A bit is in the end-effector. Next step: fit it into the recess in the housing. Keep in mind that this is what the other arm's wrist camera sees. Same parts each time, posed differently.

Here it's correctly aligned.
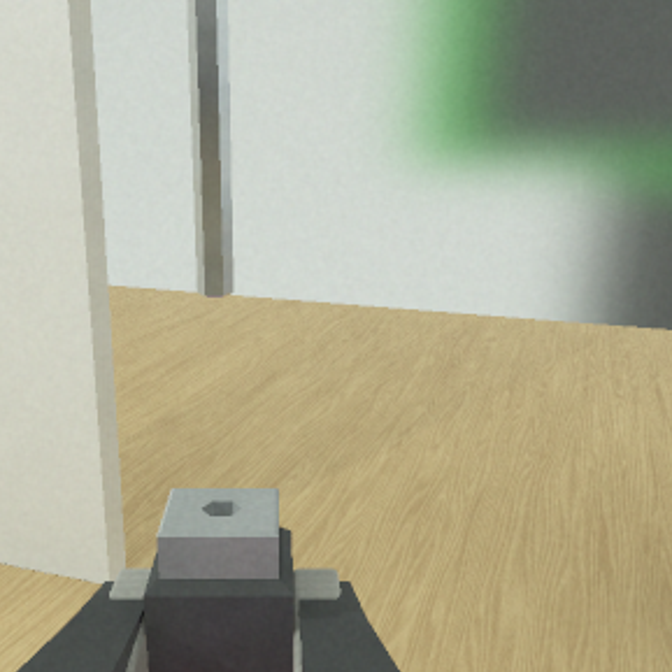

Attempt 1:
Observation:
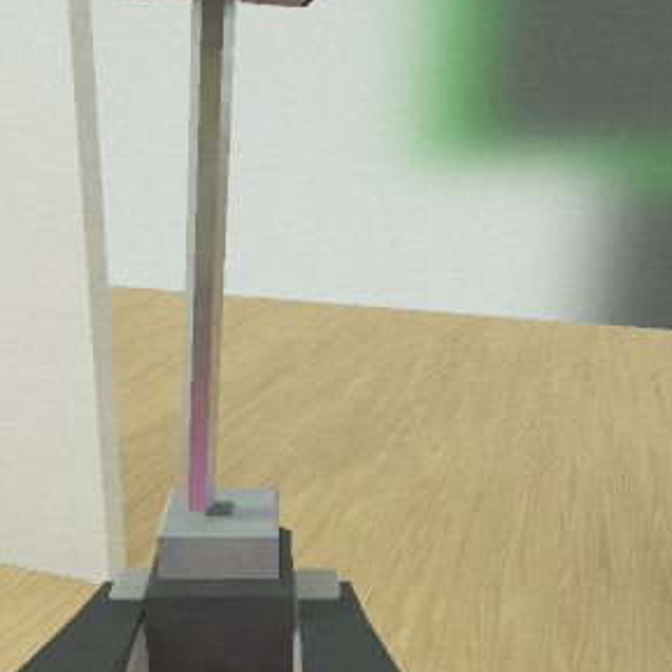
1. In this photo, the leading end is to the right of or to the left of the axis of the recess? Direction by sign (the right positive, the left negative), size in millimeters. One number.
-2.6

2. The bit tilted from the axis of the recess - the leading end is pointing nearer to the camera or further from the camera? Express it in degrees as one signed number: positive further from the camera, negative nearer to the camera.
5

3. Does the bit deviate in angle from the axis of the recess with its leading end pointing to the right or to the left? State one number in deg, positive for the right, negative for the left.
-4

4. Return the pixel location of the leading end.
(197, 505)

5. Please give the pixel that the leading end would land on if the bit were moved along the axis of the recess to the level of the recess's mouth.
(197, 516)

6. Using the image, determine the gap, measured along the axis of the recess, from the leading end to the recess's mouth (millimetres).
1.3
